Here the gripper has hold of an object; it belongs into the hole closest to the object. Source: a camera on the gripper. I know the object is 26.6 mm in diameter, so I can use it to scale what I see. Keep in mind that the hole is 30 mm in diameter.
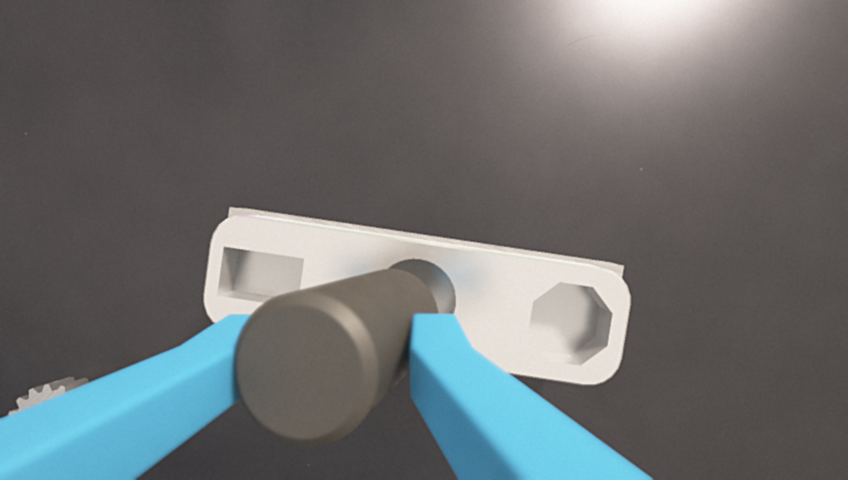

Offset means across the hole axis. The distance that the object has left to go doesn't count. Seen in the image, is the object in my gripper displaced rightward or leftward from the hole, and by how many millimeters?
Leftward, 3.9 mm

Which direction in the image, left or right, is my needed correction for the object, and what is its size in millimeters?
Right, 3.9 mm

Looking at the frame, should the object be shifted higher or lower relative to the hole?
Lower

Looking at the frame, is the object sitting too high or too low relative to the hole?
Too high

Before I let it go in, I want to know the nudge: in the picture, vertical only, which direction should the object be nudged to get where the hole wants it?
Down

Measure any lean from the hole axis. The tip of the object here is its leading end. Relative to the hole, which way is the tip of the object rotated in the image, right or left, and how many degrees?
Right, 10.0 degrees
